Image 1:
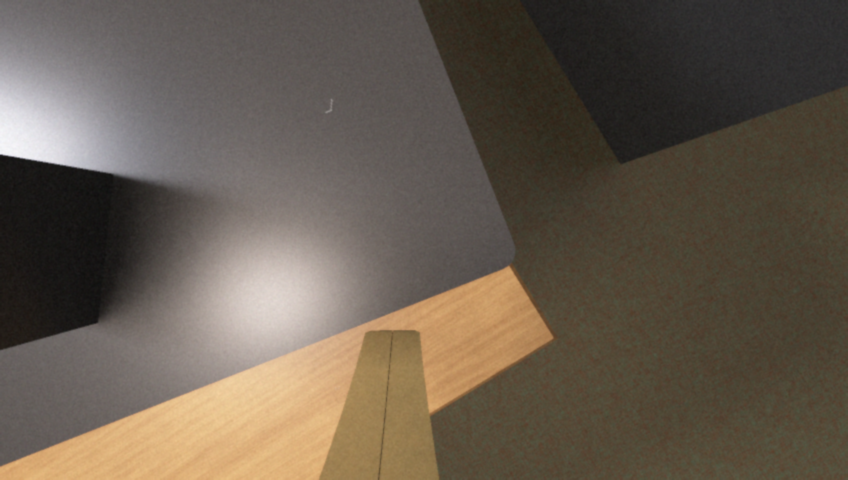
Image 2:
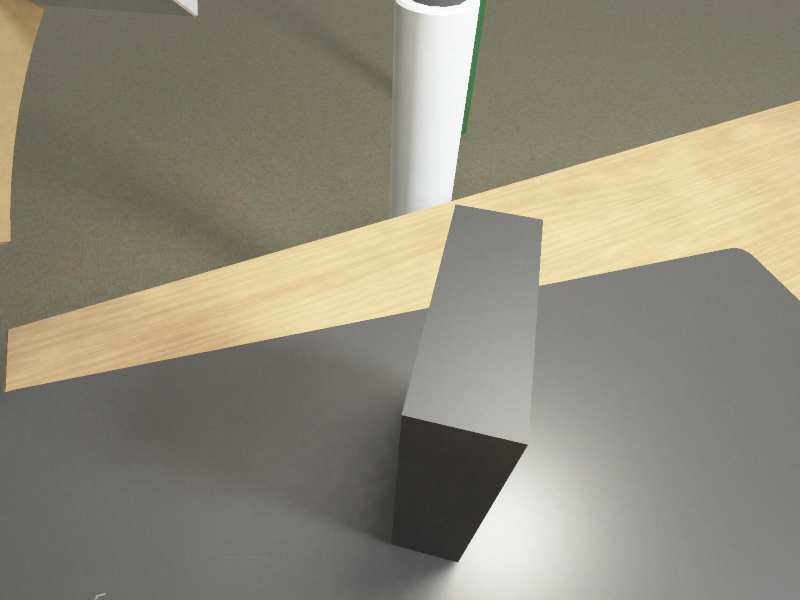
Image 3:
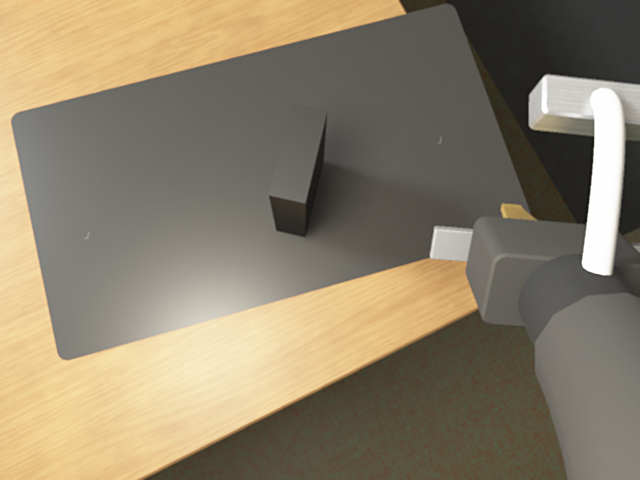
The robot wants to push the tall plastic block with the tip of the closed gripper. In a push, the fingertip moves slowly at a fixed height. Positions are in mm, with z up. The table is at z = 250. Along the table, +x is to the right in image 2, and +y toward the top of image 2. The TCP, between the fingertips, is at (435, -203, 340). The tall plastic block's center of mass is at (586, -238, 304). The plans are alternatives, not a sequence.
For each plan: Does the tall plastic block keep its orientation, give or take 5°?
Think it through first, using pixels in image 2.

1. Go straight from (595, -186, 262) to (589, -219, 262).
Center of mass: (456, 404)
Path: (455, 347) to (448, 411)
The line of the push goes through the center of mass.
That leaves almost no lever to turn it.
Answer: Yes

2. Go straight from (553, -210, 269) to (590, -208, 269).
Center of mass: (456, 404)
Path: (364, 382) to (449, 379)
Looking along the push, its line passes 30 mm left of the center of mass.
Pushing on the left turns it clockwise.
Answer: No
